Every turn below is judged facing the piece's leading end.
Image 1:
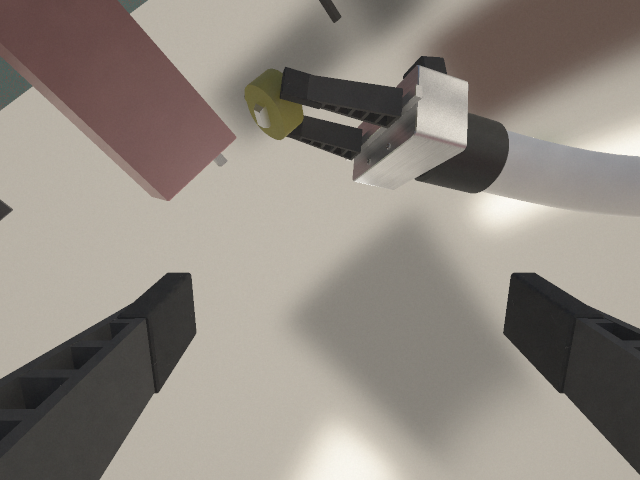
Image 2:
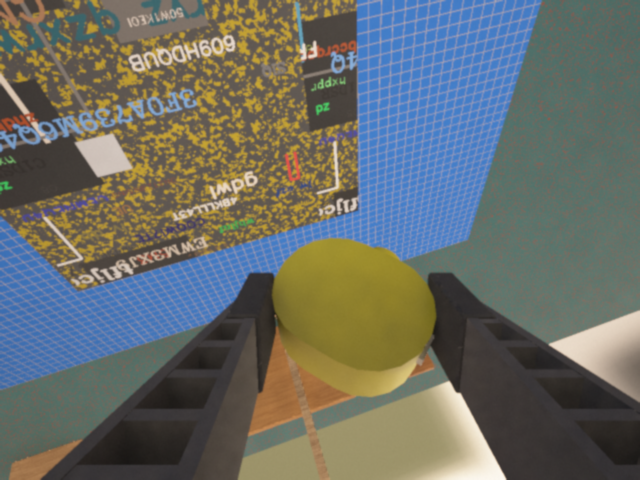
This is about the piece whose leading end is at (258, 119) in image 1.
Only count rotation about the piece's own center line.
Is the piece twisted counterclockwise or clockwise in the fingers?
Counterclockwise
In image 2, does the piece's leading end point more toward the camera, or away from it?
Away
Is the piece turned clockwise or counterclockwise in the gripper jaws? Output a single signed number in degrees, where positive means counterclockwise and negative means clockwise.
32
